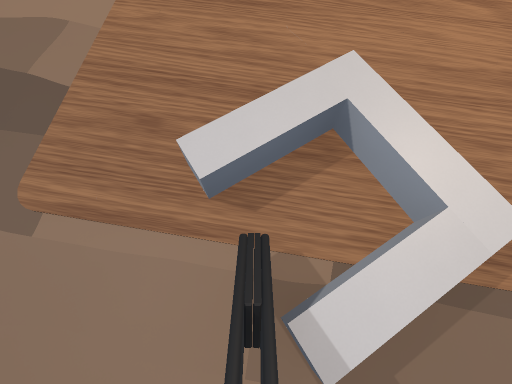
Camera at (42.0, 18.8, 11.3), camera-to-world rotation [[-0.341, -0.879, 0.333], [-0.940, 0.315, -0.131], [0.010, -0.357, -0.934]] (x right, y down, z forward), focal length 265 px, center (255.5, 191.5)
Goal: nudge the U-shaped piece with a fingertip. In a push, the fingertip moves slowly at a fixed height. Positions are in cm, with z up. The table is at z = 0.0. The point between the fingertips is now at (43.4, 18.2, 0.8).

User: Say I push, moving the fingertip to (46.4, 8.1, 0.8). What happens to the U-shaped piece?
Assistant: It slides along with almost no turn.

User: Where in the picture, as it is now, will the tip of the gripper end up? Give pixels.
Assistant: (434, 119)

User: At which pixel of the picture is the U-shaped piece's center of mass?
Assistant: (351, 180)
